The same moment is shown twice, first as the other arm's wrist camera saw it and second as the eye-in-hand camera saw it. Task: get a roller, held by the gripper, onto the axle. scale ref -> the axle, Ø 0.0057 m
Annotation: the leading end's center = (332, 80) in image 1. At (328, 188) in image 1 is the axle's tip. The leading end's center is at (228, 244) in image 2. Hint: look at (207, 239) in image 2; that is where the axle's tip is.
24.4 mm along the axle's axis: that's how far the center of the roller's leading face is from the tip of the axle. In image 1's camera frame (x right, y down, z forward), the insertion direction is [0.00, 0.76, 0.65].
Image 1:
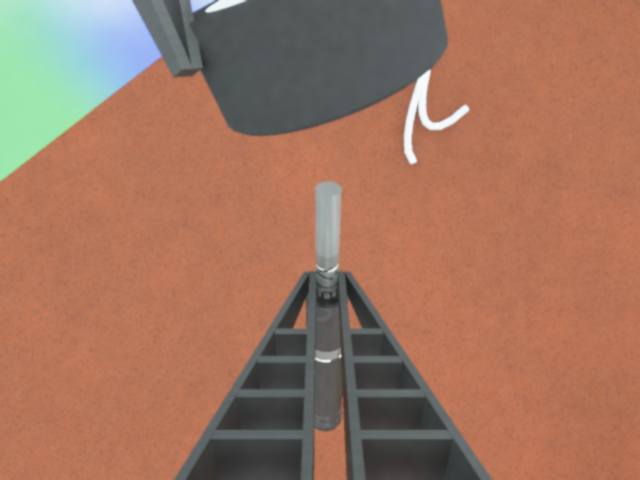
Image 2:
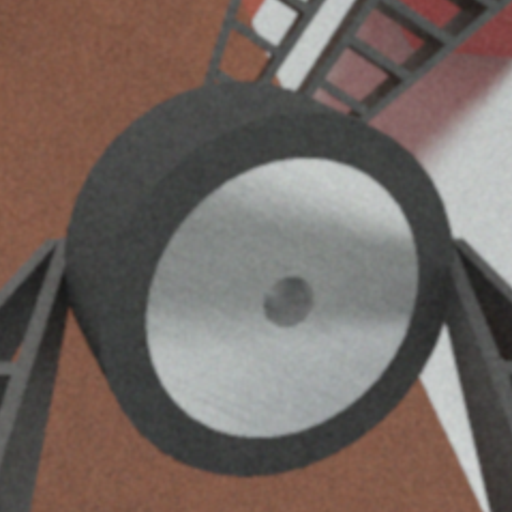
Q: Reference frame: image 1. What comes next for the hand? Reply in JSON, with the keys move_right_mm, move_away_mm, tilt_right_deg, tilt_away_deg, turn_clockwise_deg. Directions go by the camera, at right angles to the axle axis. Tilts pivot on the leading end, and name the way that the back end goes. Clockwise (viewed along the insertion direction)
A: {"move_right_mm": -0.5, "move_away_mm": 1.1, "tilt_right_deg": 20, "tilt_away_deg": -5, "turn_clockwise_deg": 0}
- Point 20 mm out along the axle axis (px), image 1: (329, 101)
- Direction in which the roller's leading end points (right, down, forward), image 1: [0.34, 0.77, 0.54]
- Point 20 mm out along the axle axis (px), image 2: (223, 251)
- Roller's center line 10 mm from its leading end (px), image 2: (259, 274)
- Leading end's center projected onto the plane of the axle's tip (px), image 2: (208, 230)
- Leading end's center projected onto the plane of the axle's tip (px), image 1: (330, 191)

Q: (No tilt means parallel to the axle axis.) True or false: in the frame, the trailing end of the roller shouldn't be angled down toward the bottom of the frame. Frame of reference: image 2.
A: True

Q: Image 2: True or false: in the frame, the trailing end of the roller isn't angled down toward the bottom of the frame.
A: False
